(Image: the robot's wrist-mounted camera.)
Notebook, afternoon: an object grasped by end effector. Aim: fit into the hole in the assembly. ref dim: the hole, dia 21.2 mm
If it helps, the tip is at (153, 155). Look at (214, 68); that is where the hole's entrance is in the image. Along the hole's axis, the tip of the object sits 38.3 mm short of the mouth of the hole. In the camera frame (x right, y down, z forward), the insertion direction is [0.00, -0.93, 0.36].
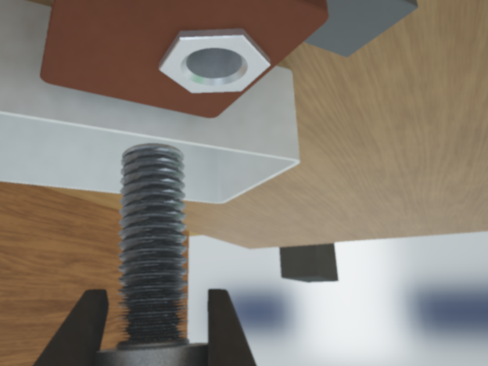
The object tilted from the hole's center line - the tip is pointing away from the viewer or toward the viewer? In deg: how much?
2° away
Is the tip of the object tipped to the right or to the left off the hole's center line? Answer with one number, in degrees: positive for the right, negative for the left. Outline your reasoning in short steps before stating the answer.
Tip at (153, 155)
50 mm back along its center line: (153, 326)
If it were straight, that would be at (144, 326)
The difference has a component of 9.6 px to the right
At about 3.72 px/mm, that's 9.6 / 3.72 = 2.6 mm
Its tail end leans asin(2.6 / 50) = 3° that way, so its tip points to the left
=> -3
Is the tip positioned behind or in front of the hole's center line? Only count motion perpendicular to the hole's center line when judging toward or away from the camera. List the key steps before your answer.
Tip at (153, 155), hole at (214, 68)
Gap along the axis ≈ 38.3 mm
Pushed straight in, it lands at (158, 53)
Its miss has a component of 12.8 px toward the viewer
Scale that way ≈ 1.59 px/mm
Offset = 12.8 / 1.59 = 8.1 mm
=> In front
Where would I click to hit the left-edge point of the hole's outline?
(185, 67)
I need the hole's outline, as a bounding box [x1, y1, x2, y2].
[185, 51, 242, 82]
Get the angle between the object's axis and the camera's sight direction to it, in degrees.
67
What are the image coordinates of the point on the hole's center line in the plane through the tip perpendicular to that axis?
(214, 164)
